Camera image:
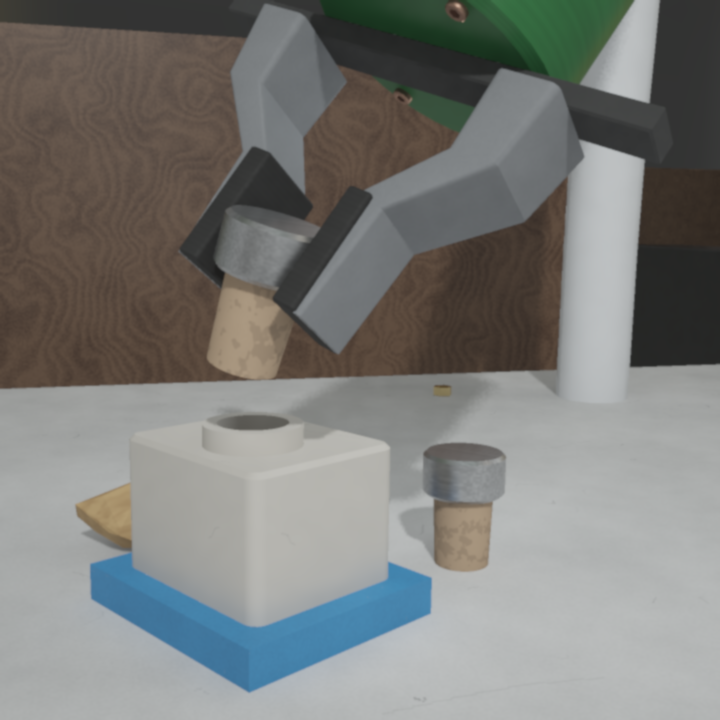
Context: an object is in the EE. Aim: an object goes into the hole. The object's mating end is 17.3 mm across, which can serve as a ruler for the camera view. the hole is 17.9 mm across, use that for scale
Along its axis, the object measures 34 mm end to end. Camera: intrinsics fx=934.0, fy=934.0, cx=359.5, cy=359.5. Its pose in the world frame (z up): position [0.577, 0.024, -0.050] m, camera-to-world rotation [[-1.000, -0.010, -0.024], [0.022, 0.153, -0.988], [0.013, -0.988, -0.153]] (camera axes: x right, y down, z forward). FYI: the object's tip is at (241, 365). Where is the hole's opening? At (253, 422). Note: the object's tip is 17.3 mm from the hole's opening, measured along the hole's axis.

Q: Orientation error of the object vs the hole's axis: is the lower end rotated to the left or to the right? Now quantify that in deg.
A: Left, 15 deg
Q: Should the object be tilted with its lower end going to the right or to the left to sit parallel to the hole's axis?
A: Right
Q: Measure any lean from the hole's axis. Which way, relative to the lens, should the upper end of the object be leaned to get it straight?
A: Away from the lens
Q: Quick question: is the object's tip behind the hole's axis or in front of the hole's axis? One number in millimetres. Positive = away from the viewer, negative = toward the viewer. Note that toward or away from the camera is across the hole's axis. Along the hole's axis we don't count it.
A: -18.2
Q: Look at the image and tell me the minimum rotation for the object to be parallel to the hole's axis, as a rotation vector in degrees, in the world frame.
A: [8, 16, 0]
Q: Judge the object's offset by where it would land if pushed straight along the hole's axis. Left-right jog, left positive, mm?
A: -2.6 mm
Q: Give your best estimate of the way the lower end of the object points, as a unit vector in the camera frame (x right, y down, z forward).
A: [-0.29, 0.92, 0.28]
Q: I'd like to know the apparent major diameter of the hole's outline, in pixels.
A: 73 px
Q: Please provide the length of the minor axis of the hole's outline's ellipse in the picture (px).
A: 16 px
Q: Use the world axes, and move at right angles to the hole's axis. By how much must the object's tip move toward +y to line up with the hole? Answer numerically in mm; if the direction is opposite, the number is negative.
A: -18.4
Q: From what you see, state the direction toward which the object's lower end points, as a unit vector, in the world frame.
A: [0.27, -0.14, -0.95]
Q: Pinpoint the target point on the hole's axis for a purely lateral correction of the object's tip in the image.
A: (252, 353)
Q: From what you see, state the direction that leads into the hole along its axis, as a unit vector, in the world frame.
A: [0.00, 0.00, -1.00]
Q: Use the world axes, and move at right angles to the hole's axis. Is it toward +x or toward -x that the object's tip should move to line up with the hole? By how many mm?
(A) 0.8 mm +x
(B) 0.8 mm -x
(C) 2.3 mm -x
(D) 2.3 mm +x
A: B
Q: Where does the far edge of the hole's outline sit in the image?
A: (252, 414)
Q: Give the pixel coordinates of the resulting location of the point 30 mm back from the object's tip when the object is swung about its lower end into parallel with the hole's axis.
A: (240, 230)
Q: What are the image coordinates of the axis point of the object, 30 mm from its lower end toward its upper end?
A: (276, 237)
